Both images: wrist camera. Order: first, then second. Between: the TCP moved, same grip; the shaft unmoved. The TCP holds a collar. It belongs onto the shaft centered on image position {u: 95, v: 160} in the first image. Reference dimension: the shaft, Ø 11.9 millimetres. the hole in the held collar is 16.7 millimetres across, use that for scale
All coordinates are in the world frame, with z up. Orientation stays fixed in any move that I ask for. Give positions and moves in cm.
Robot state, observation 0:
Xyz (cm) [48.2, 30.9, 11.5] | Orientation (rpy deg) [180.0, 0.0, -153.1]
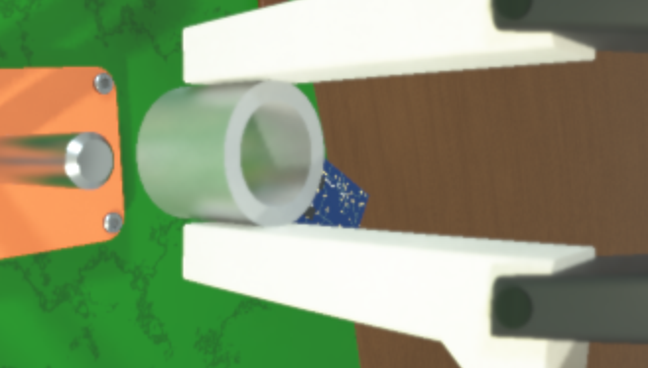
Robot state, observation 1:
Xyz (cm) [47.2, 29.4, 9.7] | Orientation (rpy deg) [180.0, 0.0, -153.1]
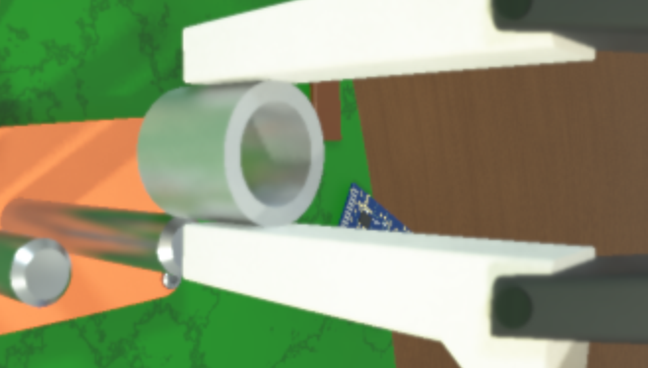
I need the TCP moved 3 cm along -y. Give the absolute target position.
[47.2, 26.4, 9.7]
